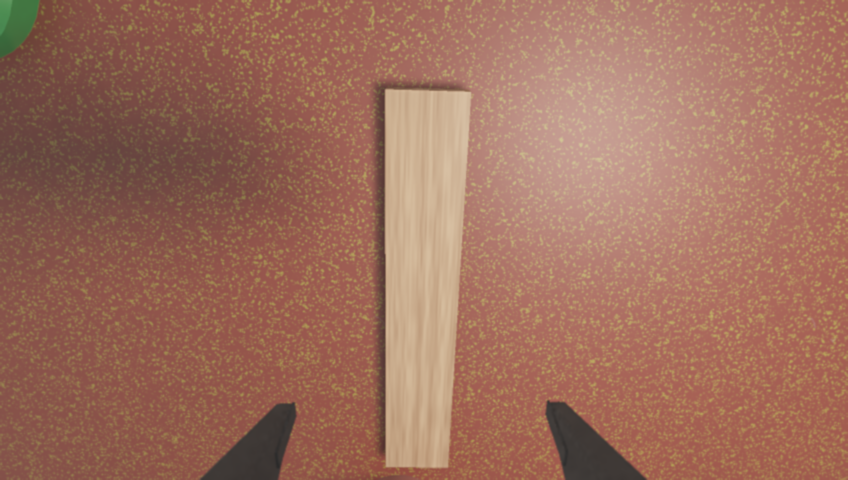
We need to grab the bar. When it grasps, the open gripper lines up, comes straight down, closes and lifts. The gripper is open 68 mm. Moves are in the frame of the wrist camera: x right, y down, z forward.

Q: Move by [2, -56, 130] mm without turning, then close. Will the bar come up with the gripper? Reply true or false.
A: false
